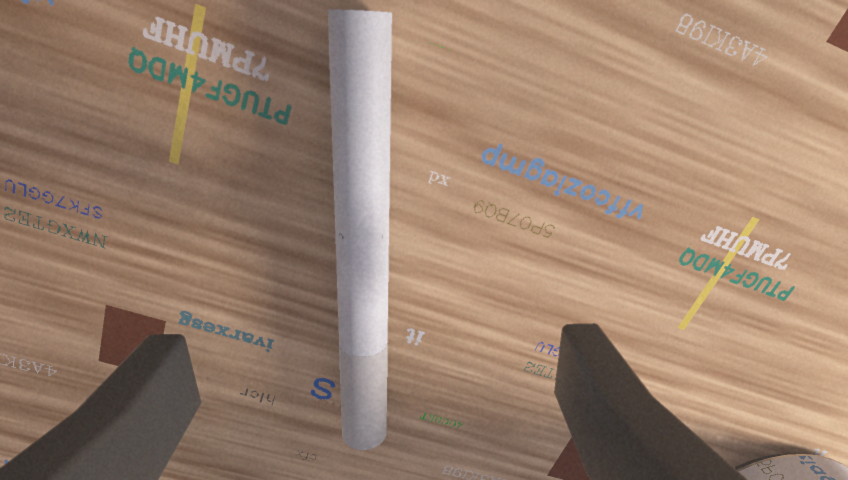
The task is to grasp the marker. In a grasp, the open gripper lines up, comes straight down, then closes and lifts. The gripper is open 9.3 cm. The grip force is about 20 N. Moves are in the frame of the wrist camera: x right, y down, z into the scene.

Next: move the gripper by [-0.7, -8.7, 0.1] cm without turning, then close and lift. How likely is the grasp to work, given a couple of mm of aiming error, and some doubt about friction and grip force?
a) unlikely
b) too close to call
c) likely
c

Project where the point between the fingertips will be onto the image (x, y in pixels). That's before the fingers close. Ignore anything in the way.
[352, 27]
